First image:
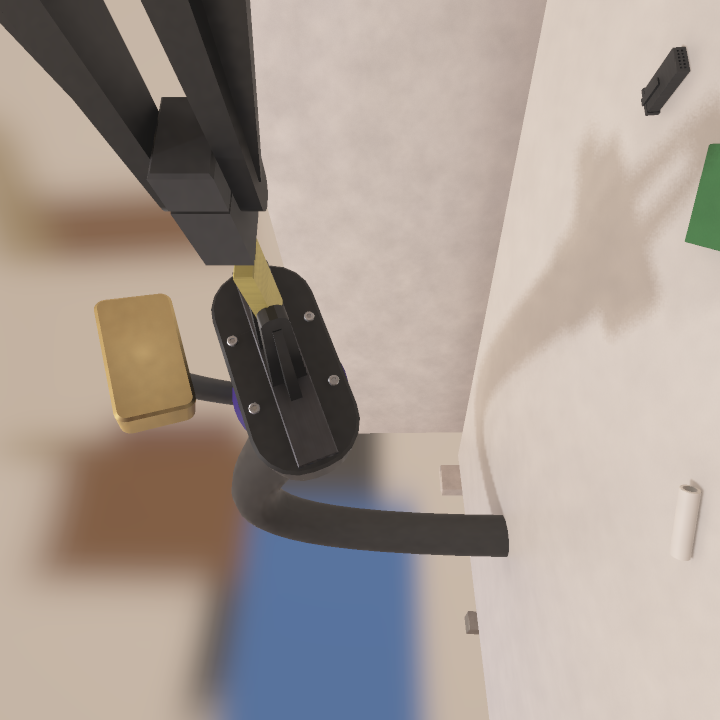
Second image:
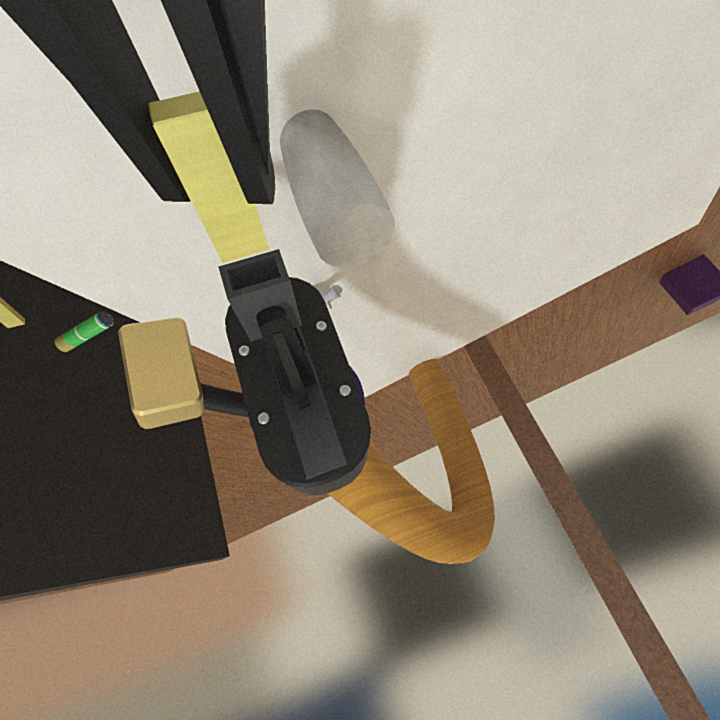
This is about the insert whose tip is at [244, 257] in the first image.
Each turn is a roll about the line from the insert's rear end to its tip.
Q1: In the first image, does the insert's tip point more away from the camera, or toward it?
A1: toward
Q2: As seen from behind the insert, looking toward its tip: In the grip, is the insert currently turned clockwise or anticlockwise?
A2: anticlockwise
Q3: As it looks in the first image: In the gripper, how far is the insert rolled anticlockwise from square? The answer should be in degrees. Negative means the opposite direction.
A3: -21
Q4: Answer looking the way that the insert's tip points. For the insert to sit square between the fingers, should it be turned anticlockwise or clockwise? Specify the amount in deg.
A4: 21 degrees clockwise
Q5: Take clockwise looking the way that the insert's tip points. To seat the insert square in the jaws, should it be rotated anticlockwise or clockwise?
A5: clockwise
